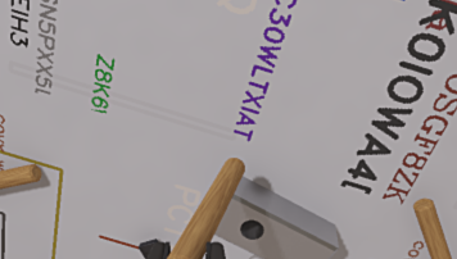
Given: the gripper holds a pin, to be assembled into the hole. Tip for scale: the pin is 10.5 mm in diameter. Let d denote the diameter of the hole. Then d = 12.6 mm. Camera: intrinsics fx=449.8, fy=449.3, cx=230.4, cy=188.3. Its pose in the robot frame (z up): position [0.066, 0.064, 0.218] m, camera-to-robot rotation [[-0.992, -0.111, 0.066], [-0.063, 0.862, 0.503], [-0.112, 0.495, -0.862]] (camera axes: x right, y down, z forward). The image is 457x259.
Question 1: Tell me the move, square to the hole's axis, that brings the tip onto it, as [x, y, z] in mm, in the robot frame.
[-11.3, 37.4, 0.0]
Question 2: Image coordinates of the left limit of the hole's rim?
[240, 227]
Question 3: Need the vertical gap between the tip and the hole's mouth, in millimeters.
2.3
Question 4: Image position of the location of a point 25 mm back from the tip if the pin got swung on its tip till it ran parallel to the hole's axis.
[229, 192]
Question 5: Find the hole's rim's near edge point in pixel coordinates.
[253, 220]
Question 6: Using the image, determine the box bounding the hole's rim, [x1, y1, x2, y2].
[240, 220, 264, 239]
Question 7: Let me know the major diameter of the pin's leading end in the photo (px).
17
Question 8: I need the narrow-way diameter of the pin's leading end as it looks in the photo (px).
15
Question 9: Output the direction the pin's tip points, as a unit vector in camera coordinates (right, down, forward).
[0.23, -0.45, 0.87]
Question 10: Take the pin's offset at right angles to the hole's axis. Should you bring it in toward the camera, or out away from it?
Out away from it
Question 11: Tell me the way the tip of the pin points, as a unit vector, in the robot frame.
[-0.12, 0.04, -0.99]
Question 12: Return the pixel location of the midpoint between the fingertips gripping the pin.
[188, 245]
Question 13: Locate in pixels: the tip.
[235, 166]
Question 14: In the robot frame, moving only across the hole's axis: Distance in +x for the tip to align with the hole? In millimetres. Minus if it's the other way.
-11.3
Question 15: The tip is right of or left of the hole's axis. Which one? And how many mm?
13.6 mm left
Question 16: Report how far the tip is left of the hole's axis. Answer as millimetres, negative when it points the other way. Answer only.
13.6
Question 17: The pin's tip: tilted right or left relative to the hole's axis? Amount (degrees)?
6.9 degrees right
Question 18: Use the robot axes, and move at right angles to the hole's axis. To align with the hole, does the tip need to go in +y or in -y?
+y
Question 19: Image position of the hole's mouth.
[252, 230]
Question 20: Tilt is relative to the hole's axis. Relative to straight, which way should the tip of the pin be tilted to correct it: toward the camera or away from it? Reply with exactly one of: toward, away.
toward
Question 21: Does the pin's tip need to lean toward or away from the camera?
It needs to lean toward the camera.
